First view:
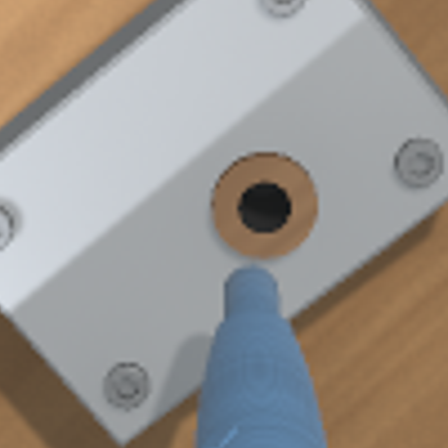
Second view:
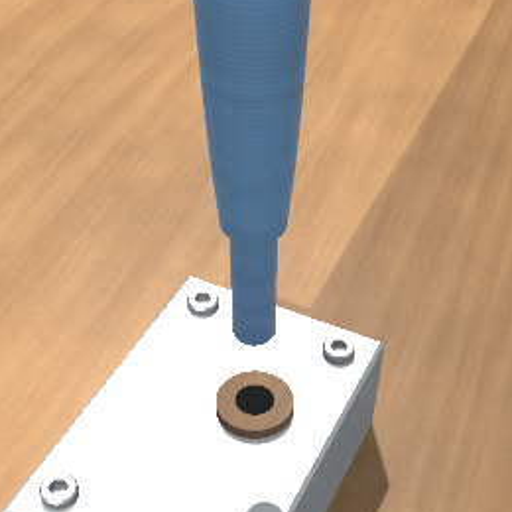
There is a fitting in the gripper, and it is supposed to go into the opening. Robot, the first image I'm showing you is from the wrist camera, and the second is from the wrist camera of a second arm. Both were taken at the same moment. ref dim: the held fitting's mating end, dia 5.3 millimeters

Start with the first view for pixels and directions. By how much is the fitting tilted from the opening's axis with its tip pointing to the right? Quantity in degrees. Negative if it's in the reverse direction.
0

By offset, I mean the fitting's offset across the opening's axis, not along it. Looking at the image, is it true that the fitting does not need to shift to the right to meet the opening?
No

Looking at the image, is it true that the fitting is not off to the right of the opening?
Yes

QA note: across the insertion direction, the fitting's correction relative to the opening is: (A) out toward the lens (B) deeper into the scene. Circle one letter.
A
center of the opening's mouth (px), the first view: (264, 208)
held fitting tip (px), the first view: (250, 290)
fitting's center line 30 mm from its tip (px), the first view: (257, 397)
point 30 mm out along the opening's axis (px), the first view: (272, 292)
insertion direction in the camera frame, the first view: [0.08, -0.35, 0.93]
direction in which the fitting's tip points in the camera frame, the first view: [0.08, -0.35, 0.93]
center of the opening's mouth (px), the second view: (254, 399)
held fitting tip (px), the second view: (254, 331)
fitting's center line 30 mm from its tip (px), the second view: (252, 107)
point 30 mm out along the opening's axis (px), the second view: (253, 228)
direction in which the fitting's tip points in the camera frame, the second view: [-0.05, 0.61, 0.79]
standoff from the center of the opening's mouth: 17.7 mm
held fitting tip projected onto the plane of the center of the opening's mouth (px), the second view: (254, 422)
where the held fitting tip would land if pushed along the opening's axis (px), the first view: (247, 241)
